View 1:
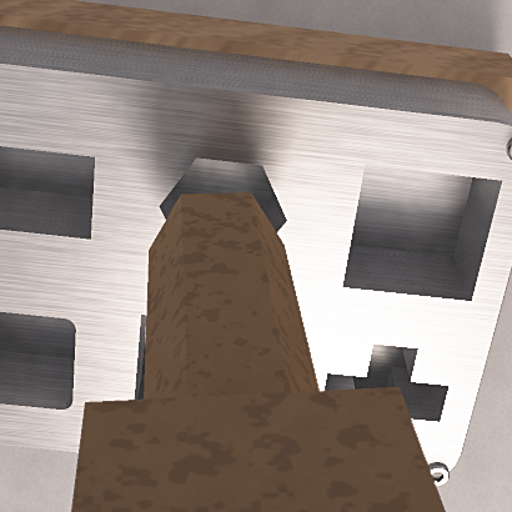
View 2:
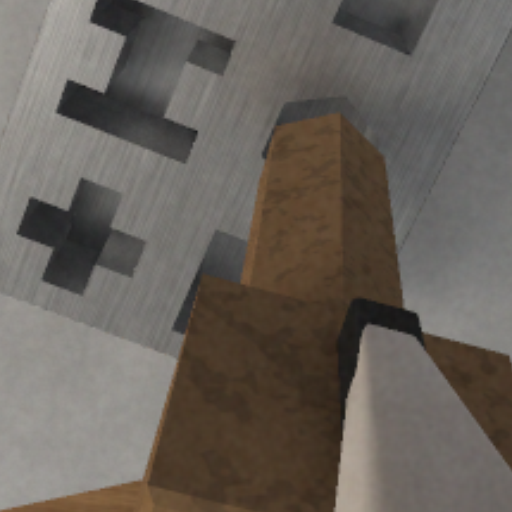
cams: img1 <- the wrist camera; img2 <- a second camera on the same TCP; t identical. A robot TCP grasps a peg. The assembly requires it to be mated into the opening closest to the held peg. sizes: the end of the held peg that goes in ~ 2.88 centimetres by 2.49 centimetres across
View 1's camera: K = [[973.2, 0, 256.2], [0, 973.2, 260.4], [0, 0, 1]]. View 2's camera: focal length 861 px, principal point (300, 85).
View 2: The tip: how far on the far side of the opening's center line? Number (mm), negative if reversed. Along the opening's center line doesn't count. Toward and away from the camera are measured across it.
-1.0

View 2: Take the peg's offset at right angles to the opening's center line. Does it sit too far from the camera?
No.

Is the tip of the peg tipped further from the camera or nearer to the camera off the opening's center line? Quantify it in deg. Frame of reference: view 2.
4° nearer

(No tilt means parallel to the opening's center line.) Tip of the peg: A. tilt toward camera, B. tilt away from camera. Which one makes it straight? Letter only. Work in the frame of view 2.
B

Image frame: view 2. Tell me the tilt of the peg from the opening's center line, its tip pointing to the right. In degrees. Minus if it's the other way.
2

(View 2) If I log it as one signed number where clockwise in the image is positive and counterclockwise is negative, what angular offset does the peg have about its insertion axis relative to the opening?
-7°

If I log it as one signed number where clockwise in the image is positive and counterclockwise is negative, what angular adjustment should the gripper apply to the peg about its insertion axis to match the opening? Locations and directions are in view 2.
7°

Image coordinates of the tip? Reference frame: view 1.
(217, 247)

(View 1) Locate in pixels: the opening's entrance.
(223, 213)

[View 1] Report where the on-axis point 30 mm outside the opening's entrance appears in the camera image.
(219, 275)

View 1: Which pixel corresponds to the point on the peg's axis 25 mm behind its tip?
(223, 306)

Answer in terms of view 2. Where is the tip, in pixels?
(321, 169)

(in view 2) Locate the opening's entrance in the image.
(321, 148)

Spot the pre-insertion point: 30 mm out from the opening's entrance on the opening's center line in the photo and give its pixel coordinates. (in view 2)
(323, 198)

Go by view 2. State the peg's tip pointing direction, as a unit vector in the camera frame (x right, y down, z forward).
[0.04, -0.34, 0.94]

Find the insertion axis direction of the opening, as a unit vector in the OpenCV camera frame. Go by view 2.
[0.01, -0.27, 0.96]

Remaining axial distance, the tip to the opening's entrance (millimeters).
16.2 mm

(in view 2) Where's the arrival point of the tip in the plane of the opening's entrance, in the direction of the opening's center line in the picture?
(319, 144)

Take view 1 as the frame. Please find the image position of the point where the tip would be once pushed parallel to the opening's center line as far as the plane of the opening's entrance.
(219, 215)
